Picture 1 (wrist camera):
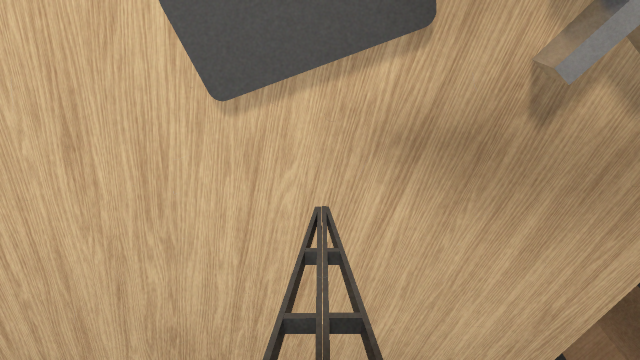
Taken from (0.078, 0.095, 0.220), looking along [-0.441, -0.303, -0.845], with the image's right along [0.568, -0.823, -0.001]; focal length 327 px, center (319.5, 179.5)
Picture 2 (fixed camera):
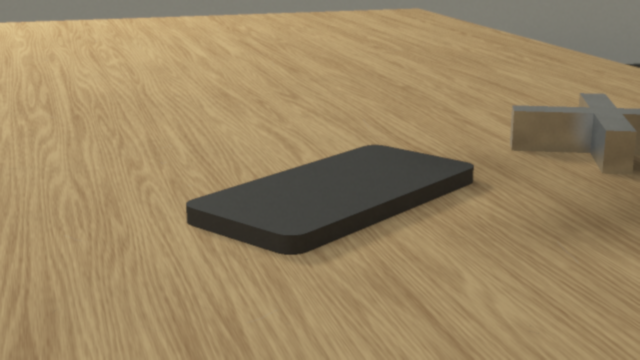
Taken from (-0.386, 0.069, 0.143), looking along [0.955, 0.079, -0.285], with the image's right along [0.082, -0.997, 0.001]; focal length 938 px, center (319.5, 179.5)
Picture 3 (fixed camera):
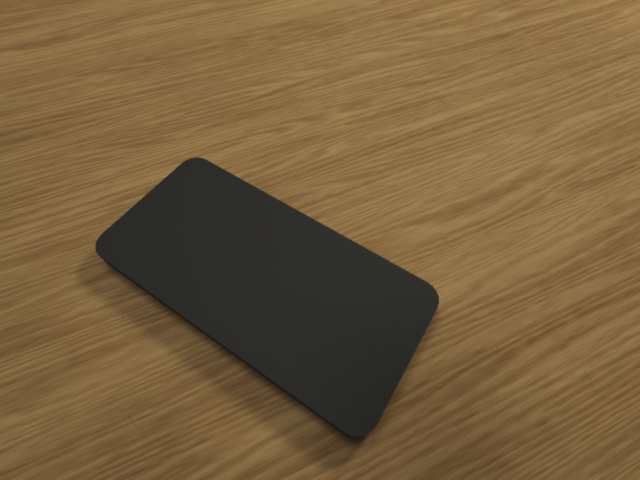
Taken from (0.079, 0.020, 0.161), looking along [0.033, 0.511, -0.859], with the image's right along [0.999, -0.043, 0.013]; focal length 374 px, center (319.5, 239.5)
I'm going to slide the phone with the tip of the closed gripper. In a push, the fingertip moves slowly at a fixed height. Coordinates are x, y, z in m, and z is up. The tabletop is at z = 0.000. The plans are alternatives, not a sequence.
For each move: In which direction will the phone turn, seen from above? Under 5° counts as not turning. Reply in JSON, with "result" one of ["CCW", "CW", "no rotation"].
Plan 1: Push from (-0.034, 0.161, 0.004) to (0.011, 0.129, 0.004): {"result": "no rotation"}
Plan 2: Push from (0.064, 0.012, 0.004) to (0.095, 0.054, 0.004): {"result": "CCW"}
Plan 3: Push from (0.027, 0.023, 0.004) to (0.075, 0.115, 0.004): {"result": "CCW"}
